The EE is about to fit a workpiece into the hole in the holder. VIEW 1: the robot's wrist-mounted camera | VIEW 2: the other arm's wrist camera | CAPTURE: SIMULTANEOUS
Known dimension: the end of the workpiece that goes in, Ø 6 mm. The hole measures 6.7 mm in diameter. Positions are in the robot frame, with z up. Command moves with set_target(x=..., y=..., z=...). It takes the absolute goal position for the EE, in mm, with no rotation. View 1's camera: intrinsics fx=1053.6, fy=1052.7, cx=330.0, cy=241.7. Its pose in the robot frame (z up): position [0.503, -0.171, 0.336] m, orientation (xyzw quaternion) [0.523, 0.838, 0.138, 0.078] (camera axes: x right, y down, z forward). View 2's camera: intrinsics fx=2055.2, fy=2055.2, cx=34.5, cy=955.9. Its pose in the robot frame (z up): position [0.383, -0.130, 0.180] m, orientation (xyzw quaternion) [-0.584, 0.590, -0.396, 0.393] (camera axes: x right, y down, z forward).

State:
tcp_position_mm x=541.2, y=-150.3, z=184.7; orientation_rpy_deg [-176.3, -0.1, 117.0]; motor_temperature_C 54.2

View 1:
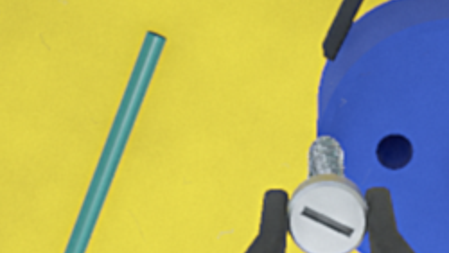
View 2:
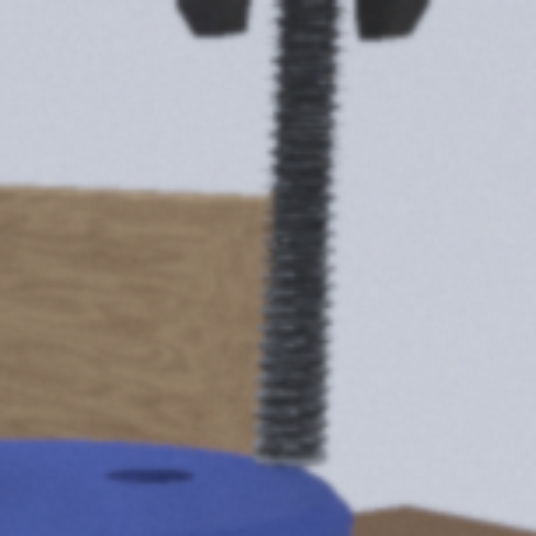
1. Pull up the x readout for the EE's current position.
541.2 mm
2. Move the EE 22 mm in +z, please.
set_target(x=541.2, y=-150.3, z=206.7)
